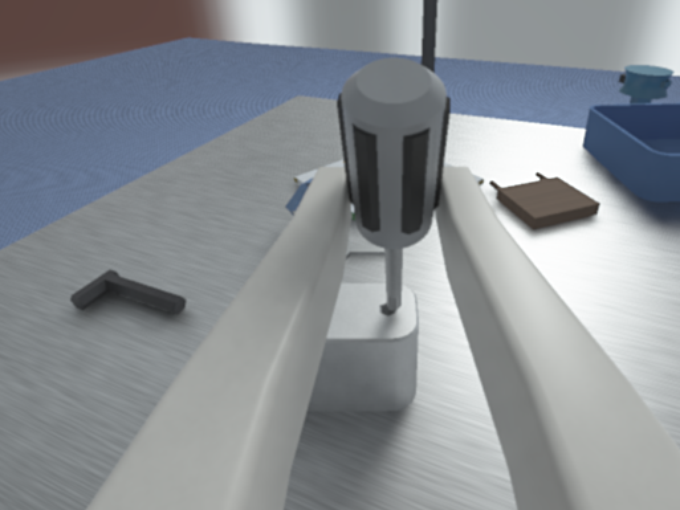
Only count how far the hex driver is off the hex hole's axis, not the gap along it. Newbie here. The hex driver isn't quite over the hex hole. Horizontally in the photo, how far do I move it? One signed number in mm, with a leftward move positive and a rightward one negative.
+2 mm
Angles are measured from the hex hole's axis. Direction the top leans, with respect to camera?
Toward the camera.
